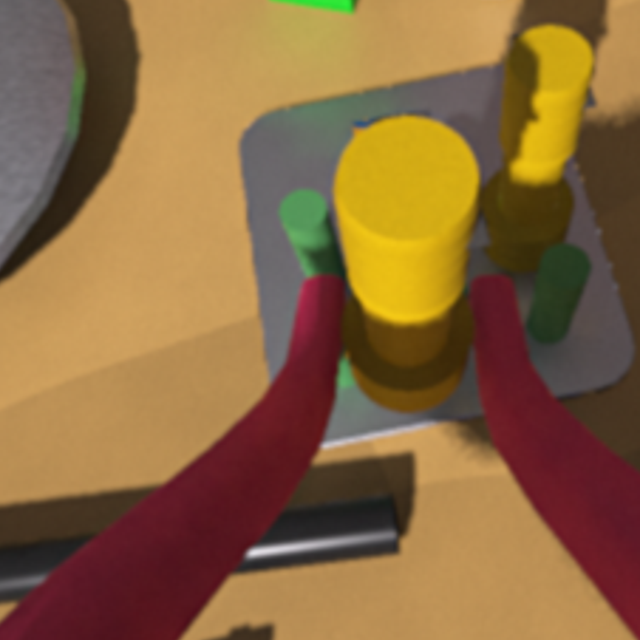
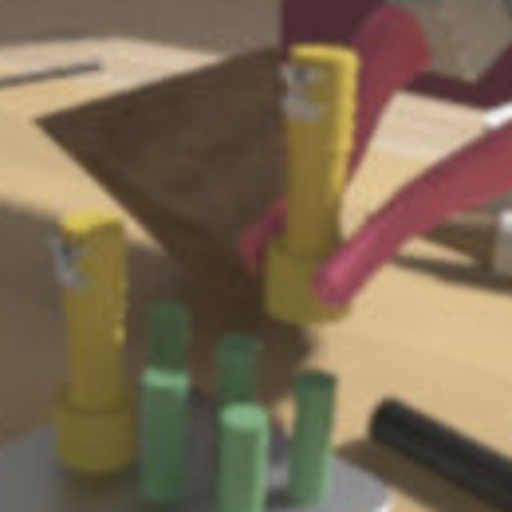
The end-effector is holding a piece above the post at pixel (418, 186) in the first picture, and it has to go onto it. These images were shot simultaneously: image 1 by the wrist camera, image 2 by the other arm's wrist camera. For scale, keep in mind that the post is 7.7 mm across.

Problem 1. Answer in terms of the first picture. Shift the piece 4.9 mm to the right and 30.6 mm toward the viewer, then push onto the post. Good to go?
Not yet. That move goes the wrong way. Swing the piece's upper end 3° to the left and 3° away from the viewer, pivoting on its bottom. Shift the piece 4.9 mm to the right and 30.6 mm away from the viewer. Then slide it straight on.
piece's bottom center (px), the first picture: (407, 355)
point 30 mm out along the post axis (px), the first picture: (405, 54)
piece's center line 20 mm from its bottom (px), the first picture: (407, 304)
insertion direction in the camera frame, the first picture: [0.08, 0.36, 0.93]
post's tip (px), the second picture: (165, 376)
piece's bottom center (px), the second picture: (308, 309)
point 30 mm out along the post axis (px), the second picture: (168, 216)
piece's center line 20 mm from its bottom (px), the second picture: (314, 206)
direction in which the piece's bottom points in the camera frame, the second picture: [-0.01, 0.90, 0.43]
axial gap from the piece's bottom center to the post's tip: 6.0 mm
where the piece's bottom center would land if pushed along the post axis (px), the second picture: (306, 337)
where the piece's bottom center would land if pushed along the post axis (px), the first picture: (410, 369)

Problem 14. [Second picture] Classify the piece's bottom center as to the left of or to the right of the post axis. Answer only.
right
